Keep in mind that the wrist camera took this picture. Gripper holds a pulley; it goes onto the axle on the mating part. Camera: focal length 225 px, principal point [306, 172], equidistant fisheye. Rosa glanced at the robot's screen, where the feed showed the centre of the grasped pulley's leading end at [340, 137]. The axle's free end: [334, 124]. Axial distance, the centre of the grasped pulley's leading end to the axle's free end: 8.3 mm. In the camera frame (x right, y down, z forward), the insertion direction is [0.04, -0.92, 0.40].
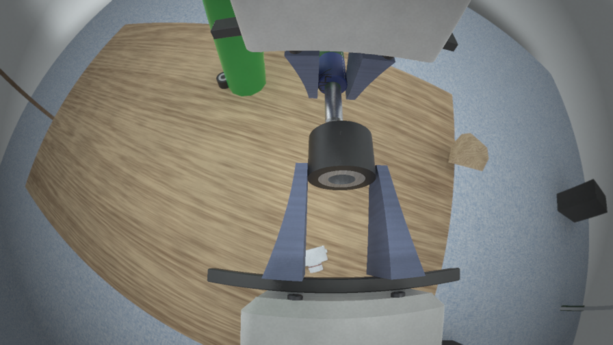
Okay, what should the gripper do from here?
Move the pulley 2.8 mm left. Then guide it straight on.
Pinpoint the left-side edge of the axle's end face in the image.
[326, 124]
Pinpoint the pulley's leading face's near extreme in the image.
[340, 119]
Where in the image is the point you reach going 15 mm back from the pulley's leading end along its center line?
[341, 166]
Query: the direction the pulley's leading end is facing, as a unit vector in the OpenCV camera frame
[0.04, -0.92, 0.38]
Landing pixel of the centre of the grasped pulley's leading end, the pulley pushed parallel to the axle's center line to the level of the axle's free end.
[339, 123]
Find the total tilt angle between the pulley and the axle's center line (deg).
1
